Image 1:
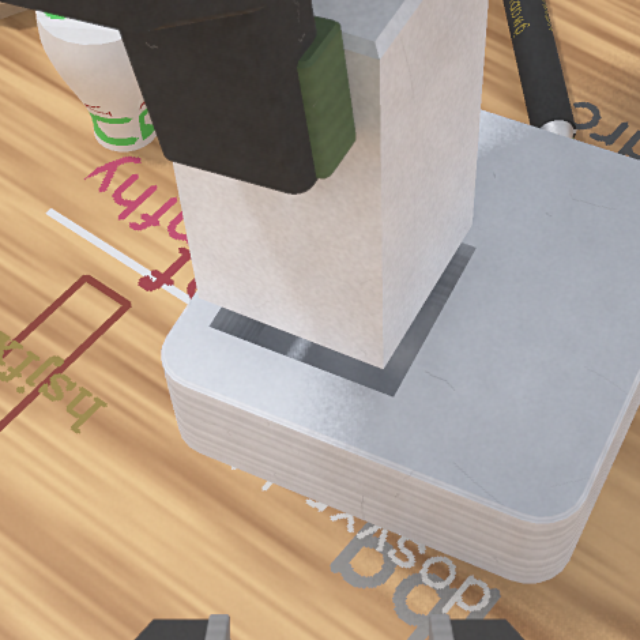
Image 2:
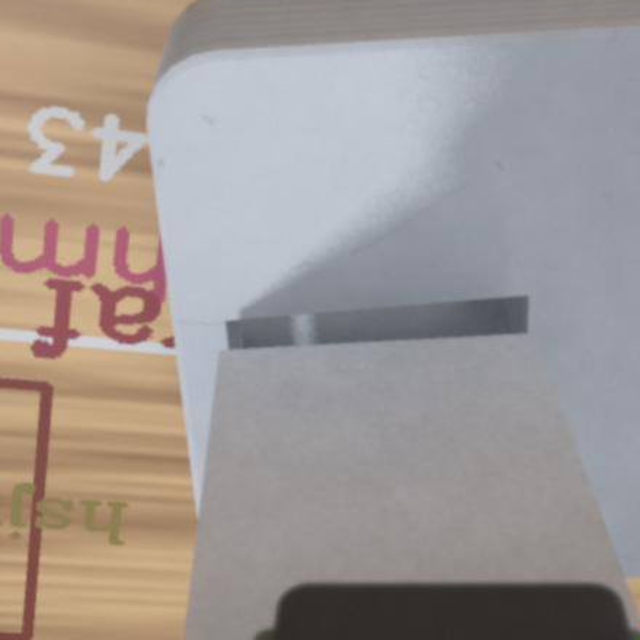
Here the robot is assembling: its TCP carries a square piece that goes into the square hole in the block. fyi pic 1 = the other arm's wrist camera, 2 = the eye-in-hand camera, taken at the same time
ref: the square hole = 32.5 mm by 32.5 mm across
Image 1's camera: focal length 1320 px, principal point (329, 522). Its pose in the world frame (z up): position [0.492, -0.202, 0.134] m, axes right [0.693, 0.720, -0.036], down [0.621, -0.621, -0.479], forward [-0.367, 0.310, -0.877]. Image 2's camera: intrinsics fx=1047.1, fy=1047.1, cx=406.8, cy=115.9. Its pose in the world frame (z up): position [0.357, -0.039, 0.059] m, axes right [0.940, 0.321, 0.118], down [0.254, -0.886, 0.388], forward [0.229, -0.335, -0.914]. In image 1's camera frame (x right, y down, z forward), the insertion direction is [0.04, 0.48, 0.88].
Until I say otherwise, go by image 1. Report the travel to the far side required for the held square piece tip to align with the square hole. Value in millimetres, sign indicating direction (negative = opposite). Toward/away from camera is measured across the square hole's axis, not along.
0
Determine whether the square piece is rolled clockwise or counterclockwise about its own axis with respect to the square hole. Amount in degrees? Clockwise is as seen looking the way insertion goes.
clockwise, 1°
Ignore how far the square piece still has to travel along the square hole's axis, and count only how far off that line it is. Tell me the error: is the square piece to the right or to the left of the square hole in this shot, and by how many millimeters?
To the left, 1 millimeter
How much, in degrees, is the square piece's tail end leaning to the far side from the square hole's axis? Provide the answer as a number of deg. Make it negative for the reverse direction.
+2
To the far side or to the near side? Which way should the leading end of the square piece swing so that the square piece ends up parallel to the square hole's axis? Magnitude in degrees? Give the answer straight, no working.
far side, 2°
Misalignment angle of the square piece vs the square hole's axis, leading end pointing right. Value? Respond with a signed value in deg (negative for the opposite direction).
0
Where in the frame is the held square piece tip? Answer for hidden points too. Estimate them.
(337, 265)
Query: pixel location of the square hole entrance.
(344, 286)
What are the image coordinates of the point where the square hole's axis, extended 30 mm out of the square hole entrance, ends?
(338, 152)
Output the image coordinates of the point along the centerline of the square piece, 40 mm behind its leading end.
(326, 62)
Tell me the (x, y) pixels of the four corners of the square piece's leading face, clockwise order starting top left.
(299, 175), (462, 232), (379, 365), (210, 300)
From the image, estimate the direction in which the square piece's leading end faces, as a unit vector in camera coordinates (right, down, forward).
[0.04, 0.51, 0.86]
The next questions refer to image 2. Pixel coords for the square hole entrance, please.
(383, 429)
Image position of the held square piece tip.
(379, 461)
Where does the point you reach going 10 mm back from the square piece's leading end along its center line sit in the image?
(386, 528)
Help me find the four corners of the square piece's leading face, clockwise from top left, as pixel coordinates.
(232, 352), (519, 337), (509, 558), (248, 577)
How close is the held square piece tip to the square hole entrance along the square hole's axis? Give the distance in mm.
5 mm
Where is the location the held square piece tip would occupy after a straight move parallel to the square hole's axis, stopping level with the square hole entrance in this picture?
(375, 432)
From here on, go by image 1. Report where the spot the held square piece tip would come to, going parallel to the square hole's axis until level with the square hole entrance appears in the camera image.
(338, 285)
